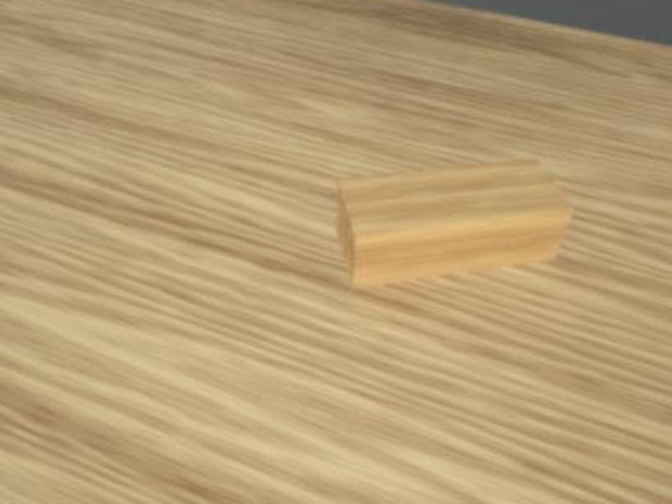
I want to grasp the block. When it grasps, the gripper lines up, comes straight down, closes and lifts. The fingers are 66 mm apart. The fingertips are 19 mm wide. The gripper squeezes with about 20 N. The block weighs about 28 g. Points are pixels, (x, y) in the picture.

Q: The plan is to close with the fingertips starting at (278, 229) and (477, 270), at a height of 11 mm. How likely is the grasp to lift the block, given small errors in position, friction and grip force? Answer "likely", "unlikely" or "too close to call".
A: unlikely
